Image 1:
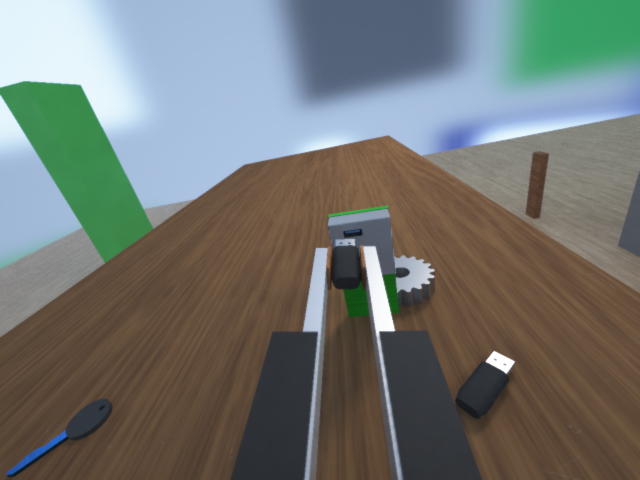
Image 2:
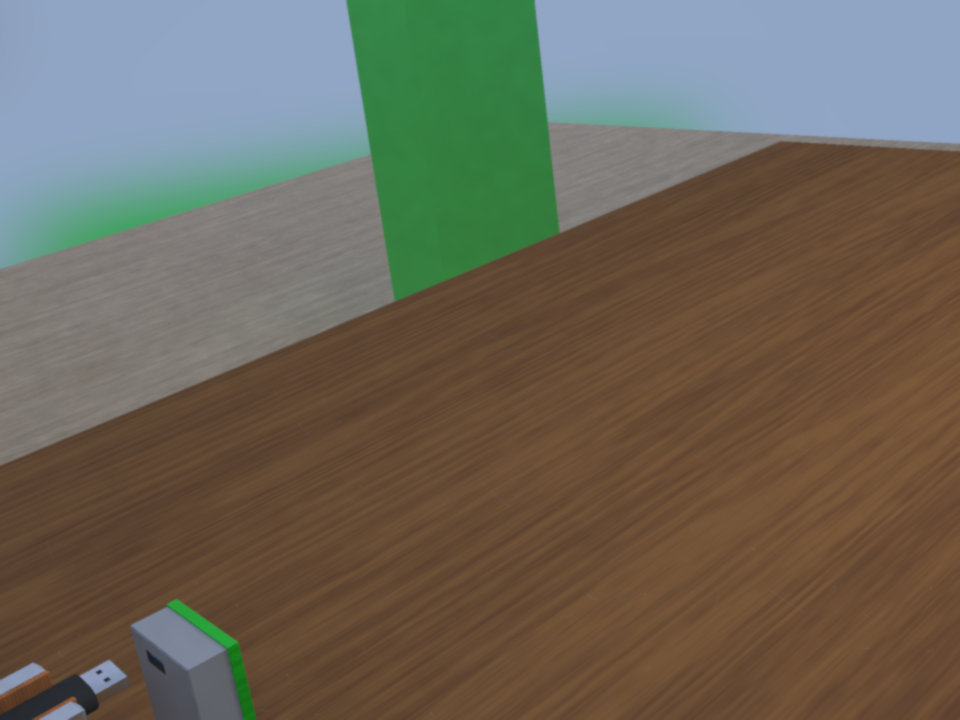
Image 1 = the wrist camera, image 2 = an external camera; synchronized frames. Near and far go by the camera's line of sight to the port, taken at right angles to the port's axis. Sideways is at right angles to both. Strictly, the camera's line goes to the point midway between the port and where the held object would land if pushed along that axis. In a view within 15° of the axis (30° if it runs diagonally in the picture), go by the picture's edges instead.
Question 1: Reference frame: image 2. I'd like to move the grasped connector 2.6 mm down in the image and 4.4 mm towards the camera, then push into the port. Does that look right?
Not yet. Roll the grasped connector 8 deg counterclockwise, as seen from its rear end. Then make that move, and push it straight in.
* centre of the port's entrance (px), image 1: (352, 233)
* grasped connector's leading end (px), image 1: (345, 242)
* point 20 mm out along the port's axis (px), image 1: (353, 247)
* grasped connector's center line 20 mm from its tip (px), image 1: (345, 258)
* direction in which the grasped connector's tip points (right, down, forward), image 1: [0.06, -0.46, 0.89]
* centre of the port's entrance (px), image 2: (155, 662)
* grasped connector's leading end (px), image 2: (119, 672)
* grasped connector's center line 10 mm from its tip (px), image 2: (92, 687)
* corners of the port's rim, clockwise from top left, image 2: (145, 649), (163, 662), (166, 675), (149, 661)
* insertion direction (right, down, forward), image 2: [0.75, -0.33, 0.58]
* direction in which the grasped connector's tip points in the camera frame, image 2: [0.72, -0.35, 0.60]
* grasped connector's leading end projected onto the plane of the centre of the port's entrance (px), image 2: (149, 657)
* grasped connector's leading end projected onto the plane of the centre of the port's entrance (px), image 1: (345, 234)
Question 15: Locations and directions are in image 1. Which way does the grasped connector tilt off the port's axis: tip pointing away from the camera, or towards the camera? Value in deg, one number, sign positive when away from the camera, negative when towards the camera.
-1
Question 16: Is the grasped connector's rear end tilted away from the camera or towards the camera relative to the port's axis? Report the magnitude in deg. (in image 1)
1 deg away
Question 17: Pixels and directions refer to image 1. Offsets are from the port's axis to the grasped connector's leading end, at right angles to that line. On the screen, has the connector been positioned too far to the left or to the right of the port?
It has been positioned too far to the left.
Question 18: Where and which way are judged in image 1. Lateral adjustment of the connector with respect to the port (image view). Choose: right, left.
Right
